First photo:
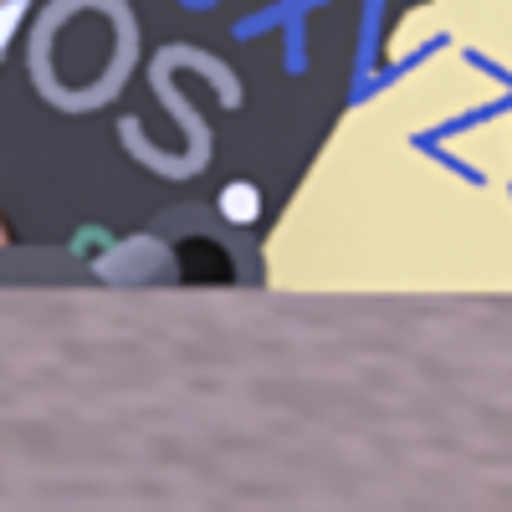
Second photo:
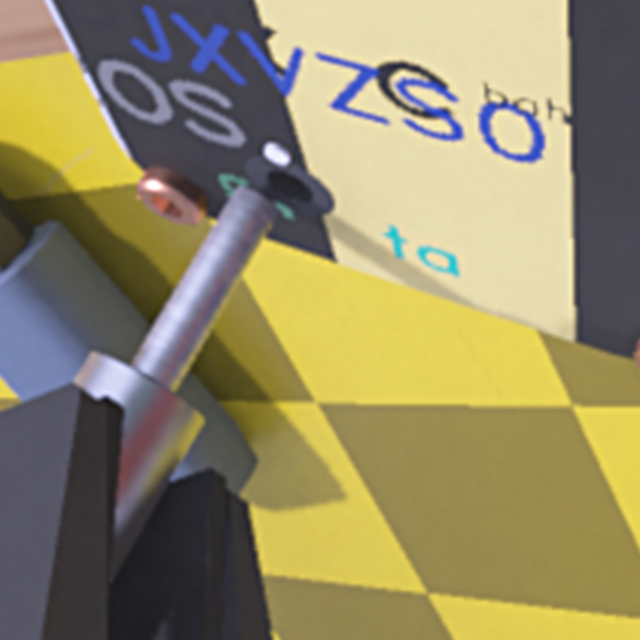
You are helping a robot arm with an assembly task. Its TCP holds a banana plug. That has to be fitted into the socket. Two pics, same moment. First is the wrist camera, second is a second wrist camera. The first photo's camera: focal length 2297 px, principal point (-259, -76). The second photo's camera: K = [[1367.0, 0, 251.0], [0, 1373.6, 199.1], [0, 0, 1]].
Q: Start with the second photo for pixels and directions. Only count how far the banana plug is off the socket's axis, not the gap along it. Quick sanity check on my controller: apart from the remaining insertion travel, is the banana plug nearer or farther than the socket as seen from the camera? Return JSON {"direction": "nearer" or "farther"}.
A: {"direction": "farther"}
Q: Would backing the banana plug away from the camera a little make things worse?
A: Yes
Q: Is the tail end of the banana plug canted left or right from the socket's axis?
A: Left
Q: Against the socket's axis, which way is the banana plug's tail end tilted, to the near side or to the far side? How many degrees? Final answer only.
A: Far side, 9 deg
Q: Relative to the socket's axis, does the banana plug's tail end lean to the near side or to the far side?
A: Far side
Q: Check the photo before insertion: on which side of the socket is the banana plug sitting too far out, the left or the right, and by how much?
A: The left, 1.7 mm
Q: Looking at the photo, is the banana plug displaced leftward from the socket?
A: Yes
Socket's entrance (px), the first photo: (201, 269)
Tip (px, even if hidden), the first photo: (152, 265)
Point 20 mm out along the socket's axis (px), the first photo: (81, 386)
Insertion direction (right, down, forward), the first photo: [0.48, -0.17, 0.86]
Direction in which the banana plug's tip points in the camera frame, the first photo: [0.60, -0.21, 0.77]
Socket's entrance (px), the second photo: (290, 185)
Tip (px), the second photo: (261, 194)
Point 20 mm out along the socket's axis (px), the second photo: (176, 402)
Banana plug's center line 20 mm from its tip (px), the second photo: (134, 409)
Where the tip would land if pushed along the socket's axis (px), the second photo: (266, 184)
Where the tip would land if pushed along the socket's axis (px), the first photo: (158, 260)
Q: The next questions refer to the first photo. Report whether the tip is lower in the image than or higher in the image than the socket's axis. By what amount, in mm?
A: Higher, 0.1 mm
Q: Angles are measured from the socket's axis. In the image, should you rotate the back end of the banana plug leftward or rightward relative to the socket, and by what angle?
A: Rightward, 8°
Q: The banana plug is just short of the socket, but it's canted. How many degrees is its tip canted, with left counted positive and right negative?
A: -8°
